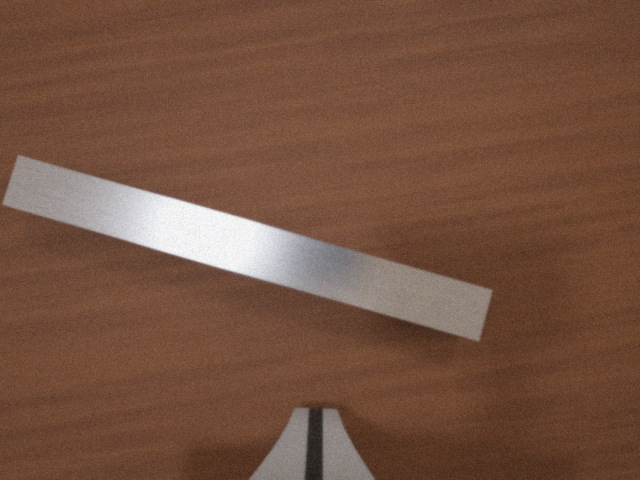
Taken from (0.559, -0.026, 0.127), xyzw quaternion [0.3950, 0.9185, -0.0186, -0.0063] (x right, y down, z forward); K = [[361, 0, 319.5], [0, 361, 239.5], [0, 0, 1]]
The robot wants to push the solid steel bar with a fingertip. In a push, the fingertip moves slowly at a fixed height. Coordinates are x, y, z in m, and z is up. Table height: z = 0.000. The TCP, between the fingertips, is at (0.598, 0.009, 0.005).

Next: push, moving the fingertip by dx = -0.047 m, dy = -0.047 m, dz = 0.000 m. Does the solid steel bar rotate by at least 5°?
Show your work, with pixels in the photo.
The push goes from (315, 413) to (309, 215).
In the photo, it goes mostly up.
The center of mass is at (250, 247).
The push's line passes right of the center of mass.
Pushing up, right of the center of mass, turns it counterclockwise.
Answer: Yes.

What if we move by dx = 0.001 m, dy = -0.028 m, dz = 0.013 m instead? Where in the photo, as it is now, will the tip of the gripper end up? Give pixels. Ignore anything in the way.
(245, 371)

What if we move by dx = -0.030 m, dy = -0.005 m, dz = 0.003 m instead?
(367, 339)
